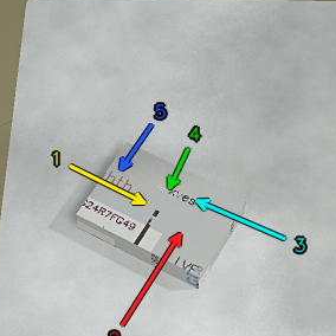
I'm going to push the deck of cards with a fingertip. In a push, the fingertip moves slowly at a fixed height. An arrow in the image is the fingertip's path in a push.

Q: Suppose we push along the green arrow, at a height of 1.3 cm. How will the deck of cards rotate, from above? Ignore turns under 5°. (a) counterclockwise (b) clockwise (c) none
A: c

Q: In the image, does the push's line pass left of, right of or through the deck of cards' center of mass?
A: Through it

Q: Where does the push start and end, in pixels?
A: From [187, 149] to [169, 187]
